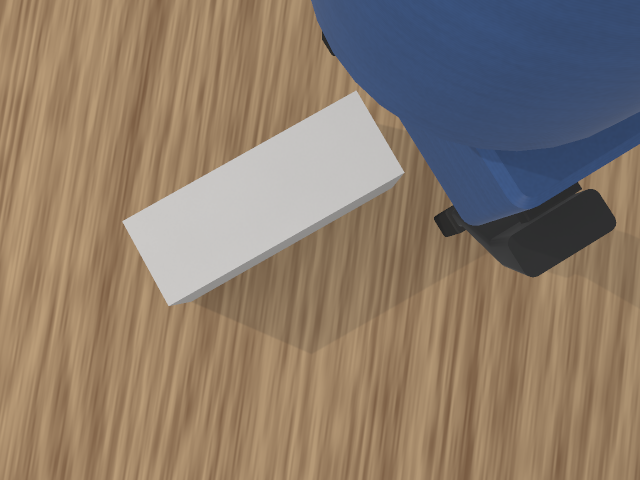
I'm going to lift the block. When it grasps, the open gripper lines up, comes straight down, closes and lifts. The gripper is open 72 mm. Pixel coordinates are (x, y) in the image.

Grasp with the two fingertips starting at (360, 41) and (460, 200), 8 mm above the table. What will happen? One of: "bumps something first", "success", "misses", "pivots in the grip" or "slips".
misses
